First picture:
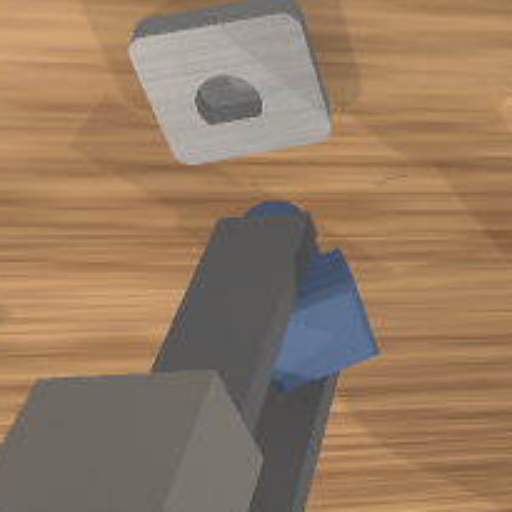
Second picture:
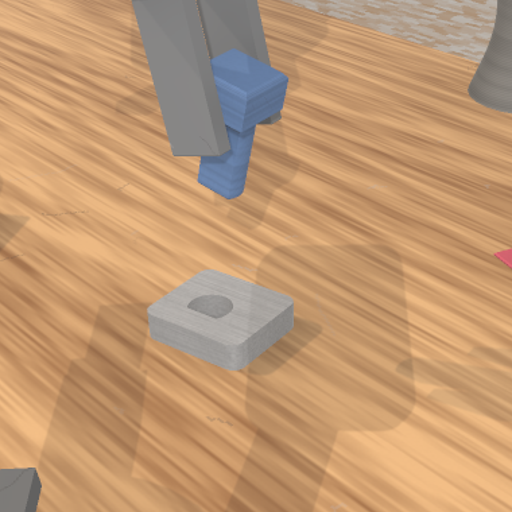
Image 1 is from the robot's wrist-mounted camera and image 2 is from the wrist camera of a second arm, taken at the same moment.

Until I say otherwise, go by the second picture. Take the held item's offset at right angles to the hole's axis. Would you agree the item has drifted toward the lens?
Yes
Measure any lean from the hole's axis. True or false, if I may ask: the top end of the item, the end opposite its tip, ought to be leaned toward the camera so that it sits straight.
False
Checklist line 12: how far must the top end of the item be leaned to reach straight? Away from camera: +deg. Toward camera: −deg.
9°
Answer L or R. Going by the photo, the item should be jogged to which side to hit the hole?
L
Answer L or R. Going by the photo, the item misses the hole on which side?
R
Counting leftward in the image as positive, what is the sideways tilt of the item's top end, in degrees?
-11°
